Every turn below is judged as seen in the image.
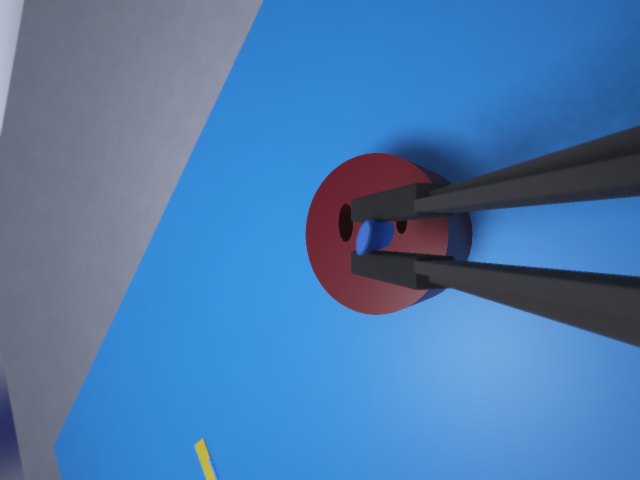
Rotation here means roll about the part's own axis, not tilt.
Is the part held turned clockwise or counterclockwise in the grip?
clockwise
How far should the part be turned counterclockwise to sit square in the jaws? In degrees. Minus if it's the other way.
15.6
